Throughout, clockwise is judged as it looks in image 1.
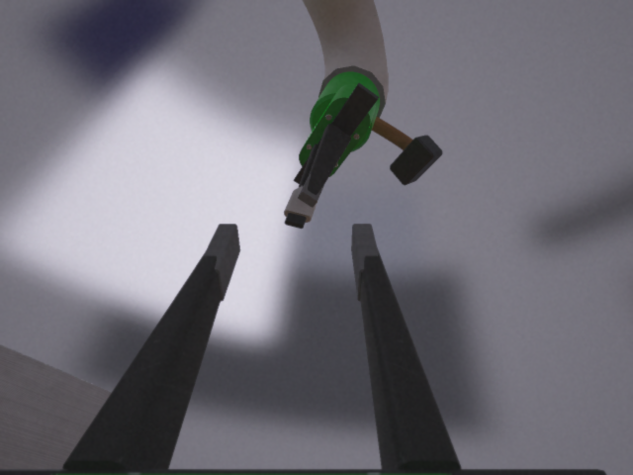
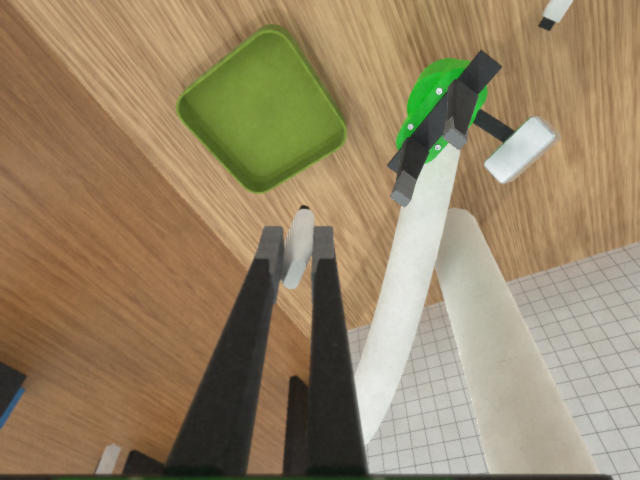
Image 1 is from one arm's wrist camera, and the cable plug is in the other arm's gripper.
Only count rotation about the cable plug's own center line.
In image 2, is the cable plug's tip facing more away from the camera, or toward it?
Away
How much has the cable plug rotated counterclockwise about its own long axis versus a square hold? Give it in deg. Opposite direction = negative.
21.6
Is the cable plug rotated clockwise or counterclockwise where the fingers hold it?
Counterclockwise
